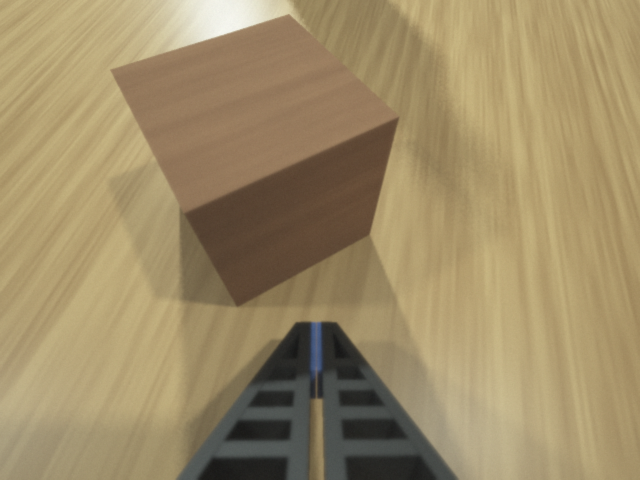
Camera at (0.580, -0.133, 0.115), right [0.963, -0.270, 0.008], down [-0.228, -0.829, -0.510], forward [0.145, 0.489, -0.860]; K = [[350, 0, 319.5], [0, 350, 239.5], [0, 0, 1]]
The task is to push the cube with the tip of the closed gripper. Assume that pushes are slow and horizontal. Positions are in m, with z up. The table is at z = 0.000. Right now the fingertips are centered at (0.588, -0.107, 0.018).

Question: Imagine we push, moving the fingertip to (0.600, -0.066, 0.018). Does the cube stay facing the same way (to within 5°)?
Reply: No.

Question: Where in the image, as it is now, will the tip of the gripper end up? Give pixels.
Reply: (319, 208)

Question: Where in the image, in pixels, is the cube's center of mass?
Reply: (262, 166)
